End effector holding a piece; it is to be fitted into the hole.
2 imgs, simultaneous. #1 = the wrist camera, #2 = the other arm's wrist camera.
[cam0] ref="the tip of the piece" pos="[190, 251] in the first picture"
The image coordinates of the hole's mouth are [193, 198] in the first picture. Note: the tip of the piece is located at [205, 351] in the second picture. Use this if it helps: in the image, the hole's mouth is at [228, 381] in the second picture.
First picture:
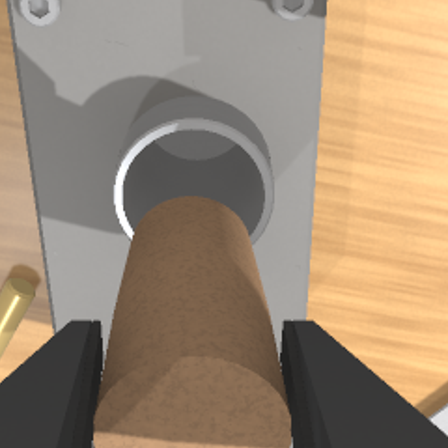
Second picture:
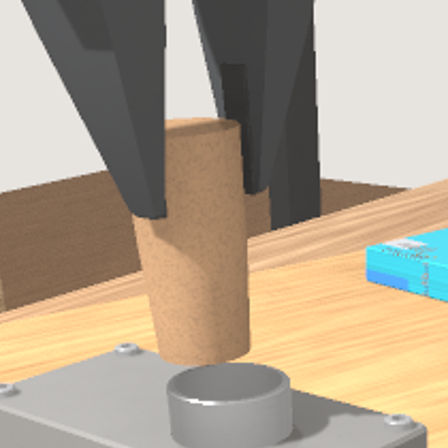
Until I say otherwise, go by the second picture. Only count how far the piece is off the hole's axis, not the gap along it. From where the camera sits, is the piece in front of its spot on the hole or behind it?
behind
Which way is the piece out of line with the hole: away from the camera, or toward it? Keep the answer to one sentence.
It is out of line away from the camera.
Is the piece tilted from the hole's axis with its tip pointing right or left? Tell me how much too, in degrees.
right, 2°
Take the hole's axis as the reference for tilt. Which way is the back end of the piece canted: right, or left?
It's canted left.
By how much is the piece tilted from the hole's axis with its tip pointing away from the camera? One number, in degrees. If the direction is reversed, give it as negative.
0
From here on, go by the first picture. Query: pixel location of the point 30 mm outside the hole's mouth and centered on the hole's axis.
[189, 294]
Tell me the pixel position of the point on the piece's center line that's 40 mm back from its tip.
[192, 409]
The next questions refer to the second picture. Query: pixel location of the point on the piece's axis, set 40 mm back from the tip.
[182, 154]
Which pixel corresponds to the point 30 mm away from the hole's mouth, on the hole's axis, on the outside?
[216, 237]
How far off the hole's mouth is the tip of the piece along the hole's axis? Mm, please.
5.2 mm
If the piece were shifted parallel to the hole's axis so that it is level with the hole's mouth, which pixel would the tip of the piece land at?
[207, 374]
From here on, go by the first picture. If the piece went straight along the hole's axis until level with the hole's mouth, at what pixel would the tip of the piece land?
[191, 236]
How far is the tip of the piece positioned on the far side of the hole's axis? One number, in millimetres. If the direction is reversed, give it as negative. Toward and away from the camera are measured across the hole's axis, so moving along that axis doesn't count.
+6.8
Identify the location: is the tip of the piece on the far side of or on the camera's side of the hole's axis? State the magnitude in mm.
far side, 6.8 mm
